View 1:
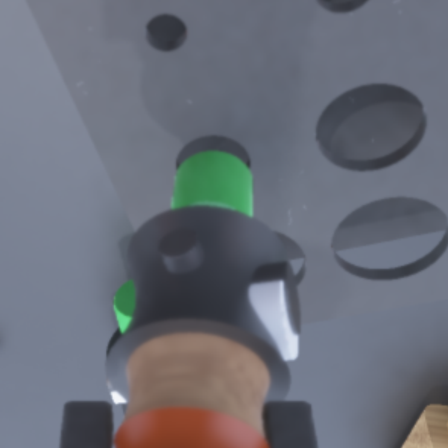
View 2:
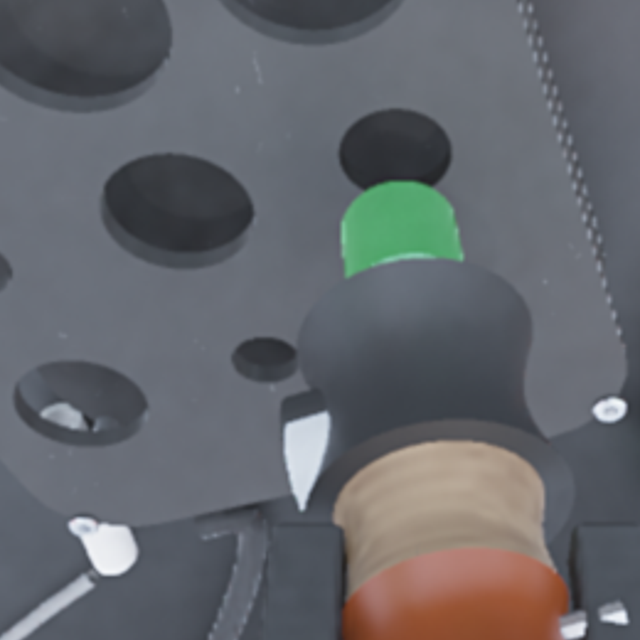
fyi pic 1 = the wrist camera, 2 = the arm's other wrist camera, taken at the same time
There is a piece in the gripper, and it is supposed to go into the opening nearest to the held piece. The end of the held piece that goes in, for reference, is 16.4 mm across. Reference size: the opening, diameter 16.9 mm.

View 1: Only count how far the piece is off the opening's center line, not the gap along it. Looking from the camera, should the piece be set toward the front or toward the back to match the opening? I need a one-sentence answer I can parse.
It should be set toward the back.

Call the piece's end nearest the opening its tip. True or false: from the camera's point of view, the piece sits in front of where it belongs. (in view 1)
True

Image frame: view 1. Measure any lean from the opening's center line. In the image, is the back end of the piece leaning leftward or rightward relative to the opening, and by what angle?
Leftward, 5°

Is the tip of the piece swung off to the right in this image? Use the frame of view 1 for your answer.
Yes.
